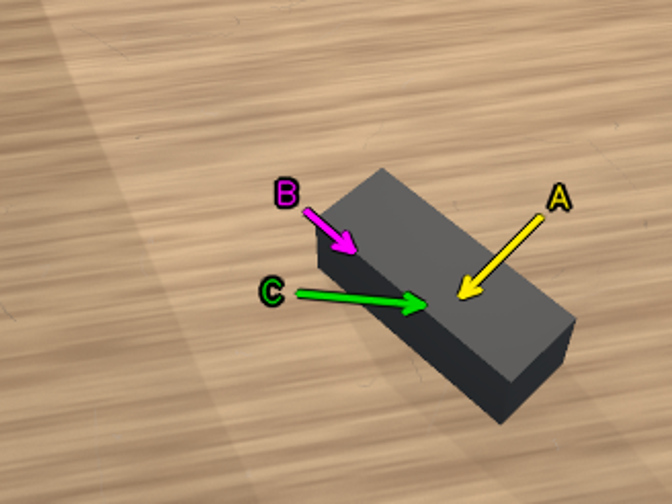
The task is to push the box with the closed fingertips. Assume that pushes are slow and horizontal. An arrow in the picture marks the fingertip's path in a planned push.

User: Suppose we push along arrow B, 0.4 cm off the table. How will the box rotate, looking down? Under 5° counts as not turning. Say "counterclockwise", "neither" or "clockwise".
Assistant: neither
